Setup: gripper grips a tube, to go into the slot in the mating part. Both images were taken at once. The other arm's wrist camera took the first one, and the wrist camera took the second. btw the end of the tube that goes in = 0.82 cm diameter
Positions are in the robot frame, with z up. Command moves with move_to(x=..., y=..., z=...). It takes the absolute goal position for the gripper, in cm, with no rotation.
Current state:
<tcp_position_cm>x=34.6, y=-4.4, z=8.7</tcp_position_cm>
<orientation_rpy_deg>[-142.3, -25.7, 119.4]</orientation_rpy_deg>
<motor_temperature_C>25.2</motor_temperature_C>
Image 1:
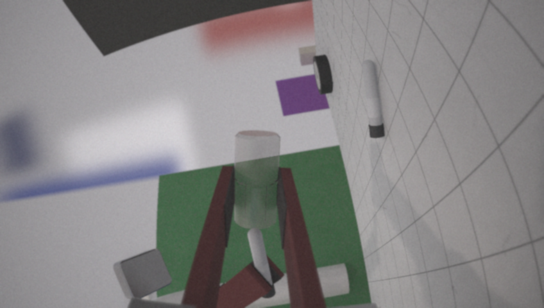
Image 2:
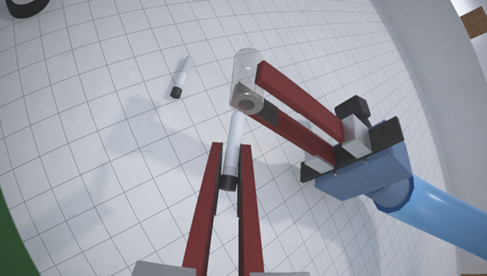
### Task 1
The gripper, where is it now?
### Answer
x=34.6, y=-4.4, z=8.7

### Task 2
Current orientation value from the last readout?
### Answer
[-142.3, -25.7, 119.4]
